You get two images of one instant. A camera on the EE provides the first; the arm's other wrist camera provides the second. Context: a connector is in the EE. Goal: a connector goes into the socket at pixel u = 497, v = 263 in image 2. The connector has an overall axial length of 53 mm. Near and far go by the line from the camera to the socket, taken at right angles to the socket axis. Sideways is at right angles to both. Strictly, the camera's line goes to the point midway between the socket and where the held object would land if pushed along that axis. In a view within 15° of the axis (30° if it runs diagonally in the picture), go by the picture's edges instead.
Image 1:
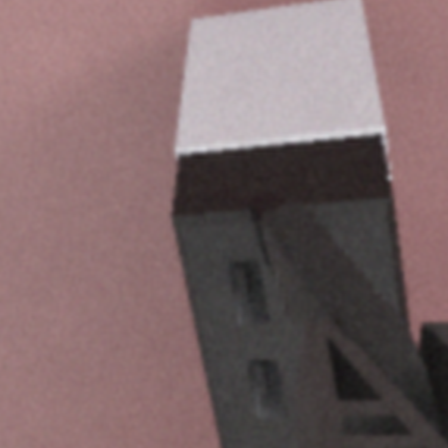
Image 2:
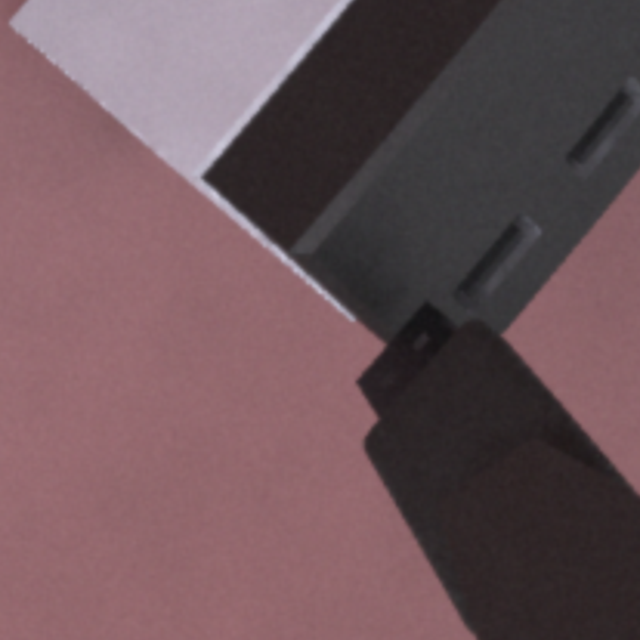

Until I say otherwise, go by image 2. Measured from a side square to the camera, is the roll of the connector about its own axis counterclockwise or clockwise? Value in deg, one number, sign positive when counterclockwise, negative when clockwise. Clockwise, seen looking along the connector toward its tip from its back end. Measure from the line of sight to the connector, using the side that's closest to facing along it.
14
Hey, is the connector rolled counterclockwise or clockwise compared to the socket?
Counterclockwise
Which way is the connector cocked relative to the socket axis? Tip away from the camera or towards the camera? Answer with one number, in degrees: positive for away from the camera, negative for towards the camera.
18
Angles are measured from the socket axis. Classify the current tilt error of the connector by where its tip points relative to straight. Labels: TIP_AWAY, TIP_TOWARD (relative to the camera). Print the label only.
TIP_AWAY
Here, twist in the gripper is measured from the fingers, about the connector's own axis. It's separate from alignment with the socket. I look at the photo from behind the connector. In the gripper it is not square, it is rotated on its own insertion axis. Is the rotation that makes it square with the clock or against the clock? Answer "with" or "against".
with
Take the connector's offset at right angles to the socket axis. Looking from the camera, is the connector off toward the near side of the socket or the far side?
Near side
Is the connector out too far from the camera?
No
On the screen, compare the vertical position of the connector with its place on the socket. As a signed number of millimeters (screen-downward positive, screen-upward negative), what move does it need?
-14 mm
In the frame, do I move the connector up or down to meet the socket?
up
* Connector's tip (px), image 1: (270, 226)
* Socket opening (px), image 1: (248, 292)
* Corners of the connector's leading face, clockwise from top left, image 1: (246, 196), (274, 187), (293, 255), (265, 264)
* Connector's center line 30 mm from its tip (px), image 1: (339, 319)
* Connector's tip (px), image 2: (403, 351)
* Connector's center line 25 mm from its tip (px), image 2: (475, 451)
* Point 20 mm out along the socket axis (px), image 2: (606, 343)
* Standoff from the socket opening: 3 mm
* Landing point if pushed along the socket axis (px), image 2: (388, 338)
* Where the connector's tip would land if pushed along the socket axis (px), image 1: (269, 215)
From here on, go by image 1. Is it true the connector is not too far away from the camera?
Yes
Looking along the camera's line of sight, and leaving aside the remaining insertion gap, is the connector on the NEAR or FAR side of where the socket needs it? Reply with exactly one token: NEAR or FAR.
NEAR
